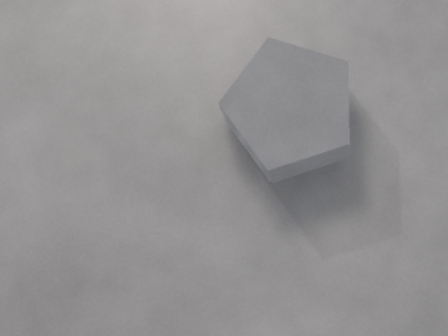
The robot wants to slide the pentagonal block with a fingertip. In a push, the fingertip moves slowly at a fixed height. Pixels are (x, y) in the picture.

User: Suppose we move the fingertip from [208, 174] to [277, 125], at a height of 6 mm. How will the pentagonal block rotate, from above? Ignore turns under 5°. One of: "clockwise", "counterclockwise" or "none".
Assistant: none
